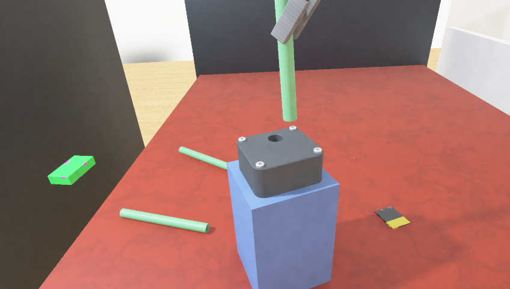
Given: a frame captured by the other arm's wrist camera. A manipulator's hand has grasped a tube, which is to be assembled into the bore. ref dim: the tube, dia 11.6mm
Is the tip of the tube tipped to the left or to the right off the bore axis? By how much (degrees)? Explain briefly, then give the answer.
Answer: Tip at (290, 118)
50 mm back along its center line: (286, 58)
If it were straight, that would be at (289, 58)
The difference has a component of 3.3 px to the left
At about 1.33 px/mm, that's 3.3 / 1.33 = 2.5 mm
Its back end leans asin(2.5 / 50) = 3° that way, so its tip points to the right
Final answer: 3° right
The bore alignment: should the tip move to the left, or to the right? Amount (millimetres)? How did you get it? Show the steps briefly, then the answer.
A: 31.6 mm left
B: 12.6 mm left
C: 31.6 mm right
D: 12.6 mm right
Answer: Tip at (290, 118), bore at (275, 137)
Gap along the axis ≈ 17.3 mm
Pushed straight in, it lands at (290, 137)
Its miss has a component of 14.6 px to the right
Scale that way ≈ 1.16 px/mm
Offset = 14.6 / 1.16 = 12.6 mm
Final answer: B
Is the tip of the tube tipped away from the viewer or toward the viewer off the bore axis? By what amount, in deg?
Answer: 1° toward
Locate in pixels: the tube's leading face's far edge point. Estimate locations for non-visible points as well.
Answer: (289, 116)
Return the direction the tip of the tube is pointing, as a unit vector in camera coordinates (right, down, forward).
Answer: [0.11, 0.88, 0.46]
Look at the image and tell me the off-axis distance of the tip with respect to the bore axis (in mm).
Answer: 12.6
